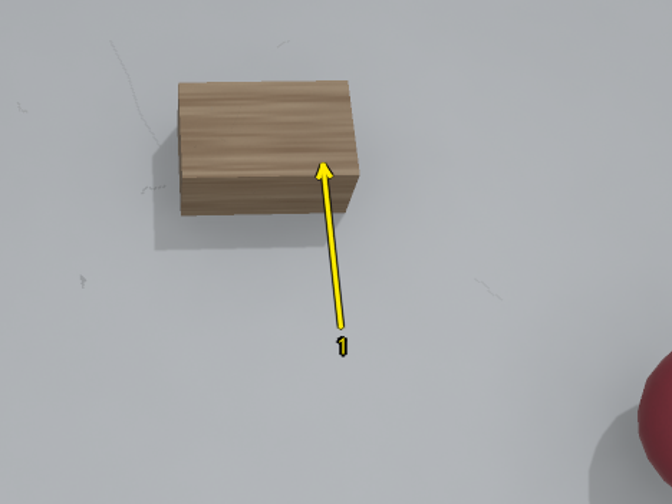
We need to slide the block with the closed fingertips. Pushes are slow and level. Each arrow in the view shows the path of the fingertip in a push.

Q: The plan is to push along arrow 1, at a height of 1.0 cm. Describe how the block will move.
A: It slides, and turns counterclockwise by about 30° (seen from above).
